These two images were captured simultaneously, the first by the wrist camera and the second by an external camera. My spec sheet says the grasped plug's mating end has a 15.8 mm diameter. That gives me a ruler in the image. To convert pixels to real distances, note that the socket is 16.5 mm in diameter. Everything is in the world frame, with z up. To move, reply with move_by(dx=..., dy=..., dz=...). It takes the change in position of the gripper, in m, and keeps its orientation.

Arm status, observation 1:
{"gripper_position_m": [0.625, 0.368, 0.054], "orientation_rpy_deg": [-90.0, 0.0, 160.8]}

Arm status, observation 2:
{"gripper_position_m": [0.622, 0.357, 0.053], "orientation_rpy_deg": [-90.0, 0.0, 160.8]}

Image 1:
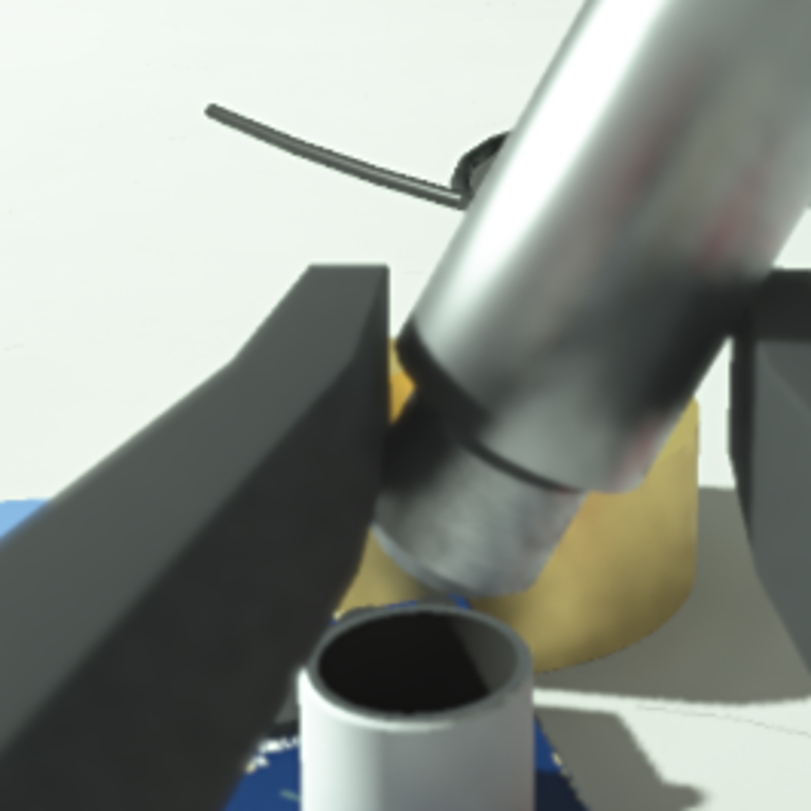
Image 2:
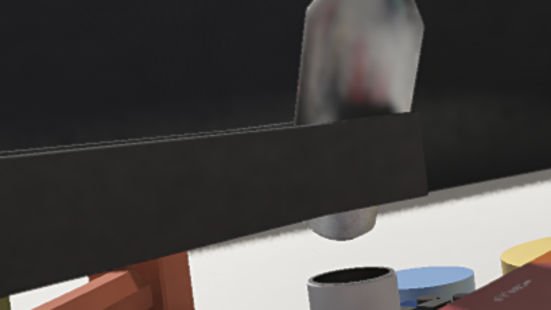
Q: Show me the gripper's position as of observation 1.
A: [0.625, 0.368, 0.054]
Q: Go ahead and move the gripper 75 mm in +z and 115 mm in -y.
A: move_by(dx=0.000, dy=-0.115, dz=0.075)
